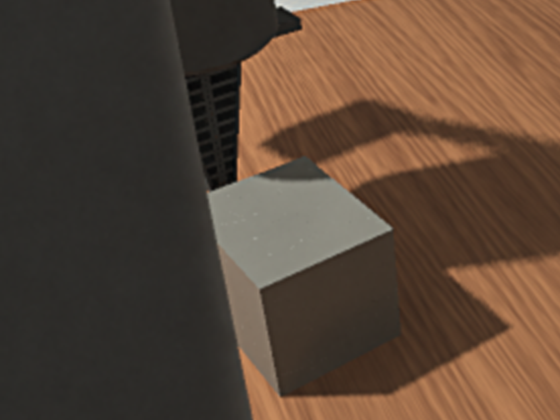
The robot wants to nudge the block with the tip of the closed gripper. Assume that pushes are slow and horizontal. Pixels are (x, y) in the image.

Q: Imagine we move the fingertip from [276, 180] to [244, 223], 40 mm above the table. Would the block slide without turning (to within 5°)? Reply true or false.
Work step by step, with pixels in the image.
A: In the image, it goes mostly down.
The center of mass is at [293, 270]. Projected to the push's height, it's at [290, 249].
The push's line passes left of the center of mass.
Pushing down, left of the center of mass, turns it counterclockwise.
Answer: false
